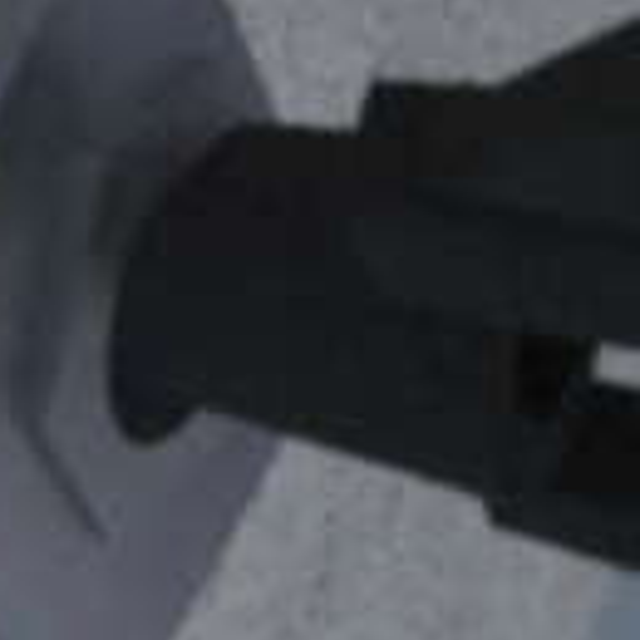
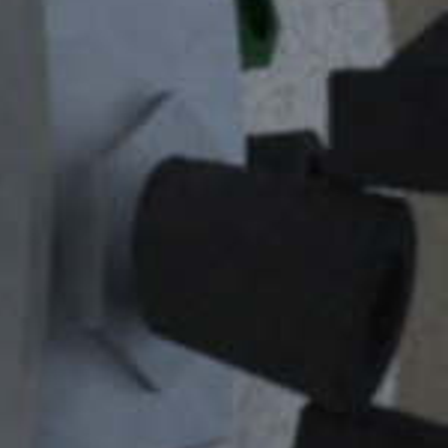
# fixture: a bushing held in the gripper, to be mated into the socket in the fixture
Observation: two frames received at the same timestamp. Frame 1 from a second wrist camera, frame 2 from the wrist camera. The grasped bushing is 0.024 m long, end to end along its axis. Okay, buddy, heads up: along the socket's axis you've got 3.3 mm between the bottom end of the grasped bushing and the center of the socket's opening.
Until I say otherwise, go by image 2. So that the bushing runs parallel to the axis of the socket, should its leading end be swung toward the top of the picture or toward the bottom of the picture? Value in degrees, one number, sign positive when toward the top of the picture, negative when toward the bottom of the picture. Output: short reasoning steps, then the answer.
Leading end at (185, 249)
20 mm back along its center line: (352, 298)
If it were straight, that would be at (355, 253)
The difference has a component of 45.4 px toward the bottom of the picture
At about 12.8 px/mm, that's 45.4 / 12.8 = 3.5 mm
Its back end leans asin(3.5 / 20) = 10° that way, so its leading end points toward the top of the picture
Answer: -10
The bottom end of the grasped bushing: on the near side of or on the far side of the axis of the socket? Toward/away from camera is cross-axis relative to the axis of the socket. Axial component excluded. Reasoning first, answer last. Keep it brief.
Image 2: leading end at (185, 249), socket at (177, 243)
Image 1: leading end at (243, 268), socket at (182, 306)
Let g be the gap along the axis, d the offset away from image 2's camera, and s the offset downward in image 2
s ≈ 0.6 mm
In image 2 it looks 0.9 mm out along the axis: 0.83 g + 0.56 d = 0.9
In image 1 it looks -3.2 mm across the axis (down is positive): 0.89 d - 0.46 s = -3.2
Solving: g = 3.3 mm, d = -3.3 mm
Answer: near side
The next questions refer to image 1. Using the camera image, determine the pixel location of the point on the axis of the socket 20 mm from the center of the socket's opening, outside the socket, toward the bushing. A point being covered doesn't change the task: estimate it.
(444, 390)
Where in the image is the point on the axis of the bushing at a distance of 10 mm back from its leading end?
(363, 291)
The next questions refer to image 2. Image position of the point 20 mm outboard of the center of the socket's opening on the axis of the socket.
(338, 246)
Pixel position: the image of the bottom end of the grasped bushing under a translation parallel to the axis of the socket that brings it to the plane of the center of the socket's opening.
(160, 249)
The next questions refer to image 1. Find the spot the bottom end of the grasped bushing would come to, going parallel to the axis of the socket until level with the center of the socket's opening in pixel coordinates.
(202, 257)
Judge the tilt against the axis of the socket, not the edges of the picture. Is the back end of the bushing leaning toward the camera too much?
Yes
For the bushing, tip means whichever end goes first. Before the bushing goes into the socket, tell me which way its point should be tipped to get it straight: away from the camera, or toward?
Toward
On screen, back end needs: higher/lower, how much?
Lower, 3°
